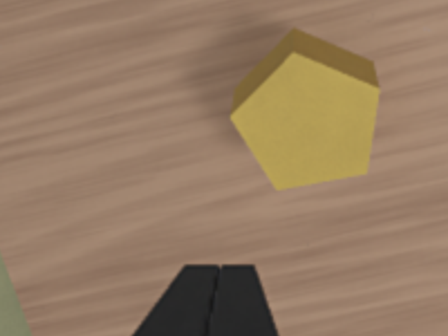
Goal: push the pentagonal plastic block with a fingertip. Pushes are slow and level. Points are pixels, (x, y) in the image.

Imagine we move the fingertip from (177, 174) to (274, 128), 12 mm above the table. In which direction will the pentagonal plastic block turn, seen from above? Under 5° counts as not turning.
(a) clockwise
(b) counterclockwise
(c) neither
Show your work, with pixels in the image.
In the image, it goes mostly right.
The center of mass is at (308, 109).
The push's line passes through the center of mass.
Pushing right, through the center of mass, slides it with almost no turn.
Answer: c
